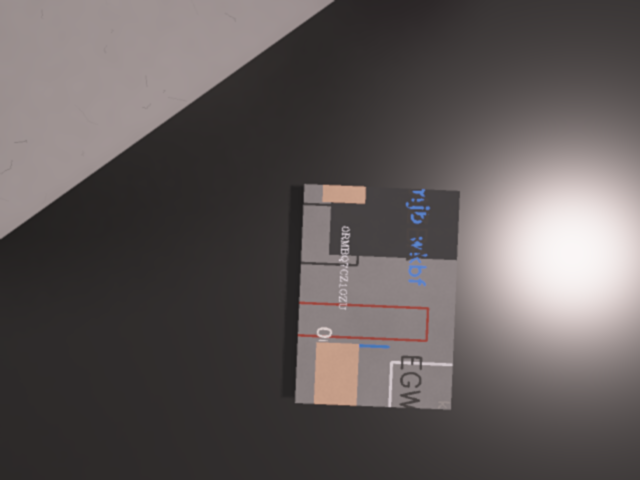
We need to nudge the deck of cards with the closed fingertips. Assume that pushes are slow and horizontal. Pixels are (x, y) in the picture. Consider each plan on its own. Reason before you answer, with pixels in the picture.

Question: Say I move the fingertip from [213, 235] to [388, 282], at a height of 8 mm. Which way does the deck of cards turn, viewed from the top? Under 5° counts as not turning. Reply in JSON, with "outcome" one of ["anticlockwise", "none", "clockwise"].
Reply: Center of mass: [376, 295]
Looking along the push, its line passes 6 mm left of the center of mass.
Pushing on the left turns it clockwise.
Answer: {"outcome": "clockwise"}

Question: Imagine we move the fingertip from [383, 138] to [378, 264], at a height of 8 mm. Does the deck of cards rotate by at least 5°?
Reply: Center of mass: [376, 295]
The line of the push goes through the center of mass.
That leaves almost no lever to turn it.
Answer: No

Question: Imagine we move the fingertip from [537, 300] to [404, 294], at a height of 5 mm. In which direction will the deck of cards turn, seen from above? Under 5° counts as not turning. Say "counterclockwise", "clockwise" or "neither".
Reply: Center of mass: [376, 295]
Looking along the push, its line passes 1 mm right of the center of mass.
That leaves almost no lever to turn it.
Answer: neither

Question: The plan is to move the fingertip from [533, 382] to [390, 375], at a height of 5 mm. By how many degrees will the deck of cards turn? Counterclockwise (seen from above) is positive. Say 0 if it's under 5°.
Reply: Center of mass: [376, 295]
Looking along the push, its line passes 33 mm left of the center of mass.
Pushing on the left turns it clockwise.
Answer: -29

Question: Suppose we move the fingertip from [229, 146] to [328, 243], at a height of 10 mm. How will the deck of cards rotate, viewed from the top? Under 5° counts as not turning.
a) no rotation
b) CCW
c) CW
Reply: Center of mass: [376, 295]
Looking along the push, its line passes 1 mm left of the center of mass.
The fingertip meets that side 42° from head-on, so it slides along it, and the force ends up left of the center of mass.
That turns it clockwise.
Answer: c

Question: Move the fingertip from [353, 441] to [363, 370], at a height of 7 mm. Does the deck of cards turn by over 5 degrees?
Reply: Center of mass: [376, 295]
Looking along the push, its line passes 1 mm left of the center of mass.
That leaves almost no lever to turn it.
Answer: No
